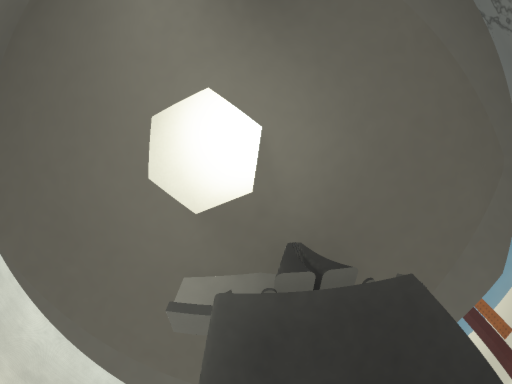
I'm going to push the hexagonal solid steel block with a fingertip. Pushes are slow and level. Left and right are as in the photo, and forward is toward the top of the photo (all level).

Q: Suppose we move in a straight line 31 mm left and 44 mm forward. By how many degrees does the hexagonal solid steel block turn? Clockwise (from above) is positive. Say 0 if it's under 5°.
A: 0

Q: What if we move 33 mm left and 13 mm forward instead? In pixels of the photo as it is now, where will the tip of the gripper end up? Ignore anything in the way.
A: (229, 234)

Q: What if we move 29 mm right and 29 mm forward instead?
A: (350, 202)
